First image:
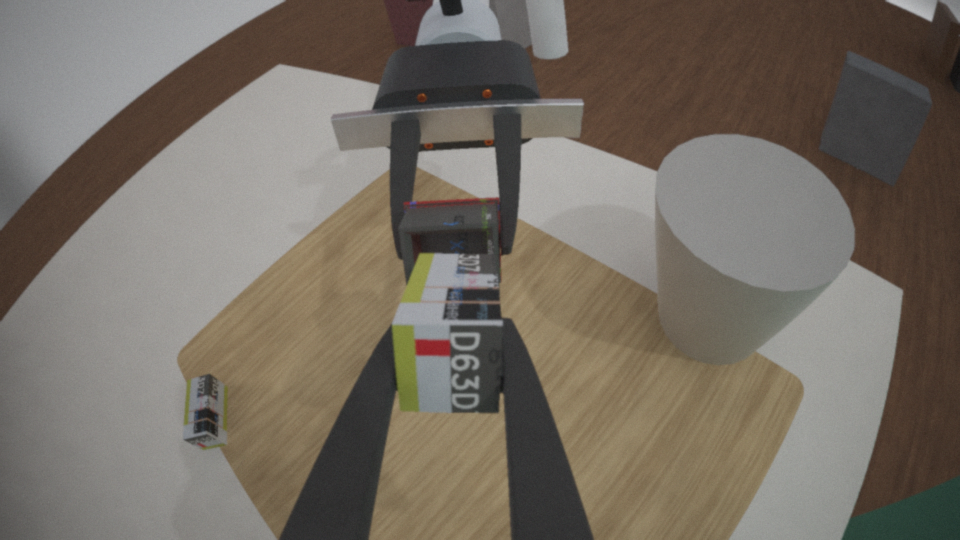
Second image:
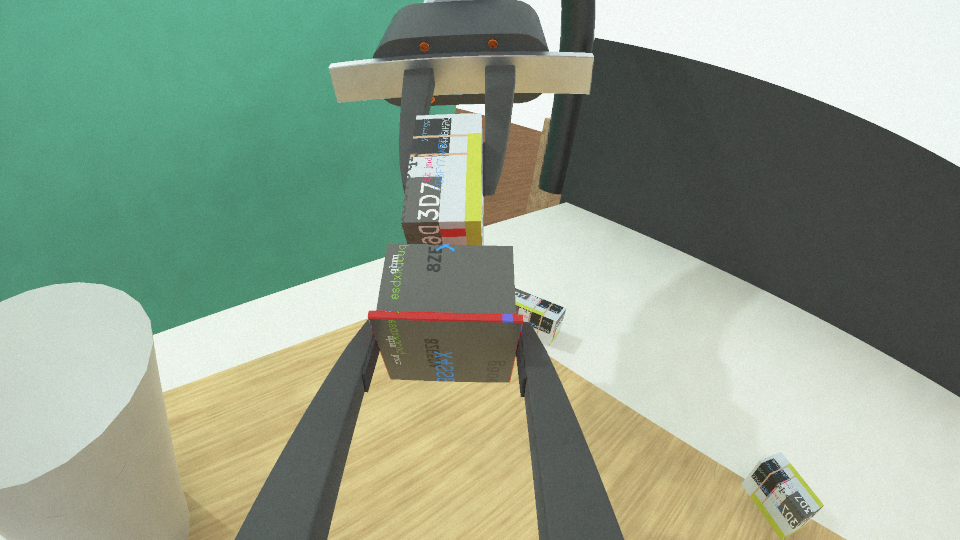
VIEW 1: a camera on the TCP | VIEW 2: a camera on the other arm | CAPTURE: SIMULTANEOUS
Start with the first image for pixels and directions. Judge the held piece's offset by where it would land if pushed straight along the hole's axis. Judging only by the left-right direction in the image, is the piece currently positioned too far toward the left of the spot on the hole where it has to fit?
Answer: No
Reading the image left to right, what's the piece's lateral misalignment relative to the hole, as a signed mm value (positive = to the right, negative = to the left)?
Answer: +2.8 mm
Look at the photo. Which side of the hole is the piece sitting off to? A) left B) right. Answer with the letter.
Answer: B
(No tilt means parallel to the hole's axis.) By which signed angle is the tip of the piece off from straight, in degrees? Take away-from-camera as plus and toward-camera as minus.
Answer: +7°
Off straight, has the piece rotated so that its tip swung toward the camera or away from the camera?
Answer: Away from the camera
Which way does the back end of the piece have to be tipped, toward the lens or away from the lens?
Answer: Away from the lens
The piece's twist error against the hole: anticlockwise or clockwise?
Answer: The twist error is clockwise.
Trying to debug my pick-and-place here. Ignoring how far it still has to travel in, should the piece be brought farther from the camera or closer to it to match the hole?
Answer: Farther
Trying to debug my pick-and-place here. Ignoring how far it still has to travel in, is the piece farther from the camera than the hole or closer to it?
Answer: Closer
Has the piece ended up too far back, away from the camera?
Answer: No
